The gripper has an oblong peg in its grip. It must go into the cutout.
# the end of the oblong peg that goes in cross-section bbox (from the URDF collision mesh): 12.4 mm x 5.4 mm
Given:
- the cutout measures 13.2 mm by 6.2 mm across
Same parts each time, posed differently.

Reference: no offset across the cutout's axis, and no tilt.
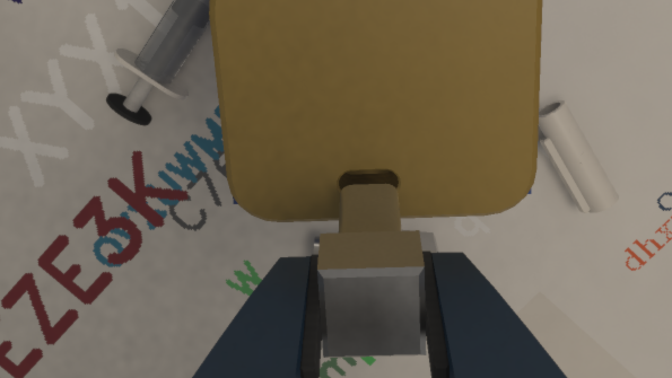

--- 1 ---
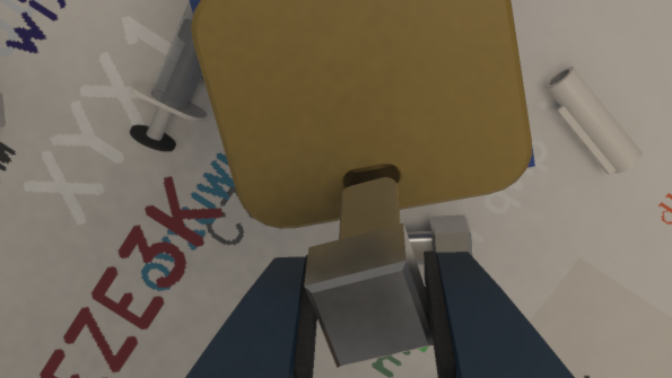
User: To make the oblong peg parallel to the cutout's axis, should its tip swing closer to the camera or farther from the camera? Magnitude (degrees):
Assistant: farther, 1°
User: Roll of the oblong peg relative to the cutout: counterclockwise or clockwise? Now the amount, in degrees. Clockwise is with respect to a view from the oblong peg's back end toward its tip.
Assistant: counterclockwise, 6°
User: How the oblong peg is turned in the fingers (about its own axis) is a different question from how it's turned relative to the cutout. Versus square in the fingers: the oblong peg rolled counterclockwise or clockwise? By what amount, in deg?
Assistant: counterclockwise, 15°
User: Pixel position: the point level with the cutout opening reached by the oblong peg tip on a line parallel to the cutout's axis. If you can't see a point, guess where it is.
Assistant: (369, 169)

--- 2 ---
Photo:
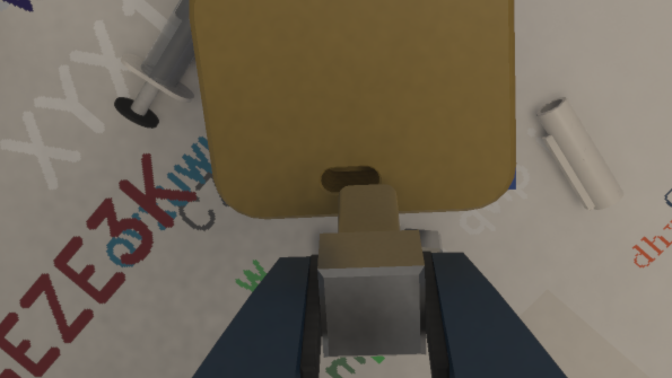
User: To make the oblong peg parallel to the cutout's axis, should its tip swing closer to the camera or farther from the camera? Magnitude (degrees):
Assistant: 0°
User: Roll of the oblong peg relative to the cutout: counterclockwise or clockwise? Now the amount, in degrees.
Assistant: clockwise, 2°
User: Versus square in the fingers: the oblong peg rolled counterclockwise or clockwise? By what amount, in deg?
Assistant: 0°
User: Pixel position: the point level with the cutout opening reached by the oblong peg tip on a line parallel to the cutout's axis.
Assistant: (368, 178)

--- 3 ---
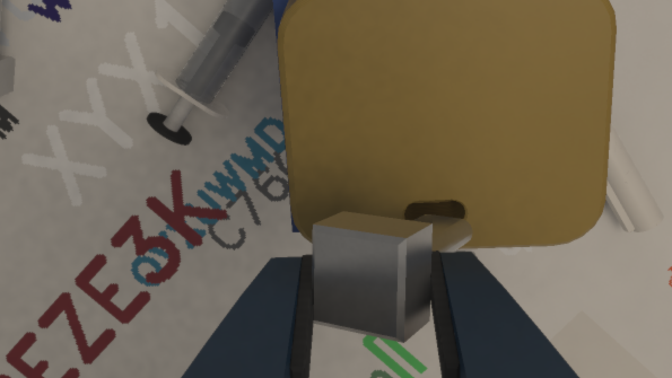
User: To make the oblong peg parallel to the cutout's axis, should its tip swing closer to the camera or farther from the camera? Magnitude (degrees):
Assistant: closer, 21°
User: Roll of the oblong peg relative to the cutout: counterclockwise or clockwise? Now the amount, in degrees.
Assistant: 0°
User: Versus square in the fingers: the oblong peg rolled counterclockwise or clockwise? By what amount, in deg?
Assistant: clockwise, 4°
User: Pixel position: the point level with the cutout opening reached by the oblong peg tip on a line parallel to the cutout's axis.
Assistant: (442, 217)

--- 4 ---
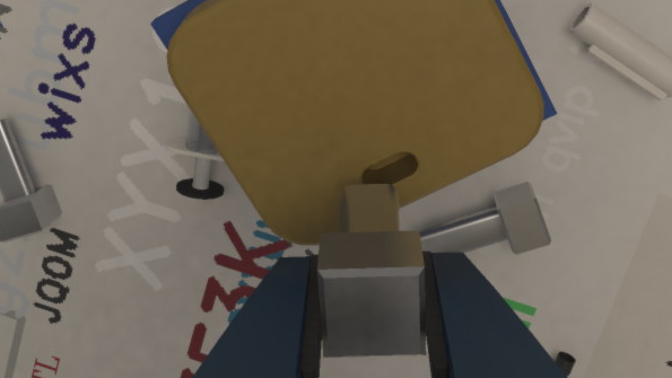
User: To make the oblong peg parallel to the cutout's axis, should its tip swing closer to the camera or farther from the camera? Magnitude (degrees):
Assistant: 0°
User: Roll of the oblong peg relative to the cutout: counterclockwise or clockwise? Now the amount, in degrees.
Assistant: clockwise, 26°
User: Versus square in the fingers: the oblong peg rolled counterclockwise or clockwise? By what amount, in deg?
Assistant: 0°
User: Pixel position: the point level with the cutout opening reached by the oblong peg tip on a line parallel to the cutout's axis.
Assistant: (368, 180)

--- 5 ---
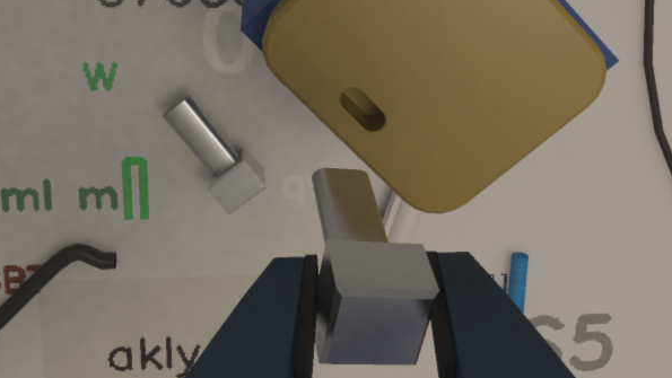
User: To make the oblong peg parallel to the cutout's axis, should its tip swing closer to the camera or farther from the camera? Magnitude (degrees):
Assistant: farther, 10°
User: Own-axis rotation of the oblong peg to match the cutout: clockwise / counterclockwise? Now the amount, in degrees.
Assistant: clockwise, 37°
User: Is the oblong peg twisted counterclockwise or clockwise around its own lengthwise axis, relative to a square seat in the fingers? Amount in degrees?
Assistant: clockwise, 13°
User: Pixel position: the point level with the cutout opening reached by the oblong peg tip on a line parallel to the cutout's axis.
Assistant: (342, 126)

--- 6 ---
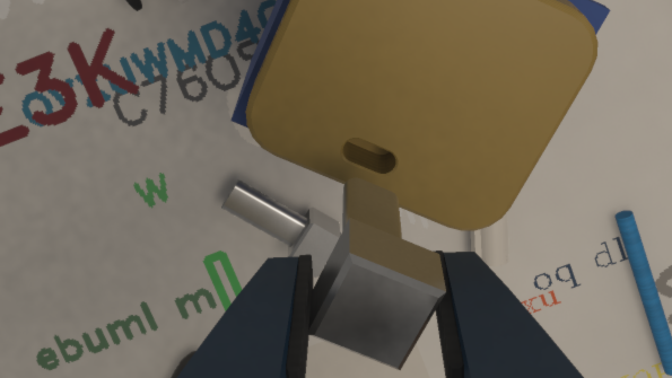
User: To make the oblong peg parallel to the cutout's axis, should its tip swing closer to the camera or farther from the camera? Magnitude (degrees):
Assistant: 0°
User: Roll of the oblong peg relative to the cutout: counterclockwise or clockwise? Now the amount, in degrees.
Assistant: 0°
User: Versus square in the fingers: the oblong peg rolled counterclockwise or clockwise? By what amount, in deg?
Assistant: clockwise, 27°
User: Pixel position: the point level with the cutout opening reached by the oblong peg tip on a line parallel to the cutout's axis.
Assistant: (369, 157)

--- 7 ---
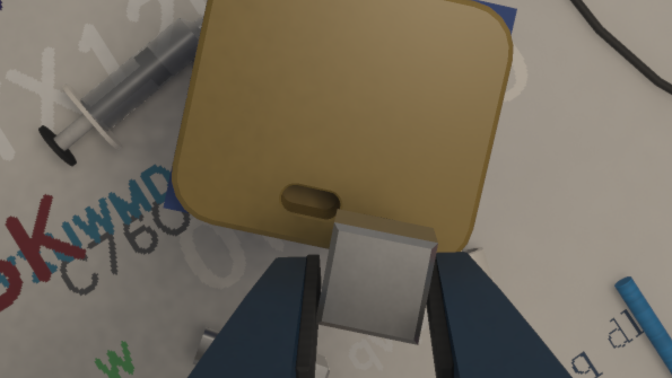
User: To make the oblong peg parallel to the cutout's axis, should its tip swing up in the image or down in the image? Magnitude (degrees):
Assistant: up, 1°
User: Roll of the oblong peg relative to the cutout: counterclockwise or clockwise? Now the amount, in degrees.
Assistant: counterclockwise, 2°
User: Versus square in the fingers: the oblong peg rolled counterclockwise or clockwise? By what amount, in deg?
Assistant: clockwise, 13°
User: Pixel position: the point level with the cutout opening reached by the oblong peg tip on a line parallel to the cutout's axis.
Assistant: (374, 225)
